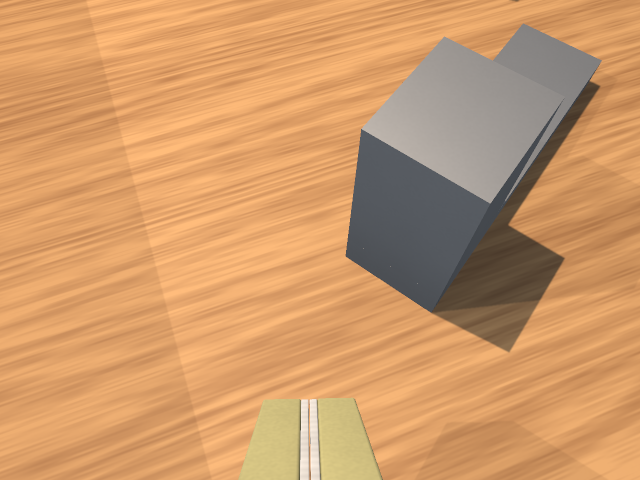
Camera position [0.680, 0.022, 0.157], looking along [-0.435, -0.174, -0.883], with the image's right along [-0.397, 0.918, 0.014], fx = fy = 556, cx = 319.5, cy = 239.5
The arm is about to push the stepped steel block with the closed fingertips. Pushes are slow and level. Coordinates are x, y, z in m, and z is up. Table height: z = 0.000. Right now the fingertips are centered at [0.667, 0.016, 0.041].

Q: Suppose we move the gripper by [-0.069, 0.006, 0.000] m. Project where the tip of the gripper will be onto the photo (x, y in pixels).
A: [445, 191]

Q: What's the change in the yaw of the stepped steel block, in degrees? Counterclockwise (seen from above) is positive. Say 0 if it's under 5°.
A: 0
